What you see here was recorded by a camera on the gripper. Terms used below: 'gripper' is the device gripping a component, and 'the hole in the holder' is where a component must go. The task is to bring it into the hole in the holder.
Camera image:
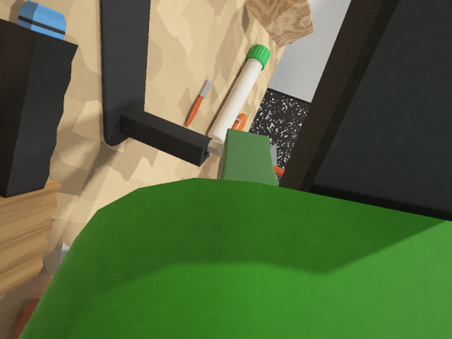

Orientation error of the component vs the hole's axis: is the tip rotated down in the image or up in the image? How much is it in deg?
down, 1 deg
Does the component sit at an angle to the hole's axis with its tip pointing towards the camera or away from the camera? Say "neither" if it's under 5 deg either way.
neither
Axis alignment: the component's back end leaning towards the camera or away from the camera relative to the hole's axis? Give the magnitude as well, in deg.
away, 2 deg
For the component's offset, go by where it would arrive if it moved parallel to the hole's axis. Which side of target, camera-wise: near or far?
Near.
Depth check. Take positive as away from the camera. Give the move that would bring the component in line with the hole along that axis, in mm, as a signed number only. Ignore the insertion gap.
+15.8
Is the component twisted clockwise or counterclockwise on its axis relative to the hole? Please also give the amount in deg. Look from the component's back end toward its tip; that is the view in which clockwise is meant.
Hard to tell from this view: probably between 51 deg clockwise and 18 deg clockwise. I'd look again from closer, or from another side.
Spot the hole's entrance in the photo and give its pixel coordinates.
(206, 152)
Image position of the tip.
(209, 145)
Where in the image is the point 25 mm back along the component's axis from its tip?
(274, 170)
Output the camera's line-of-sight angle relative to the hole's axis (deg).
74 deg
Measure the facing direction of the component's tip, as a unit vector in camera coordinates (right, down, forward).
[-0.92, -0.36, 0.17]
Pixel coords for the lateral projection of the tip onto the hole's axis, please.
(216, 156)
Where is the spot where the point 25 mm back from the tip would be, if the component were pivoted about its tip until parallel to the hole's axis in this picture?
(274, 171)
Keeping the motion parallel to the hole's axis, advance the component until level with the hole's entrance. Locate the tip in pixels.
(198, 140)
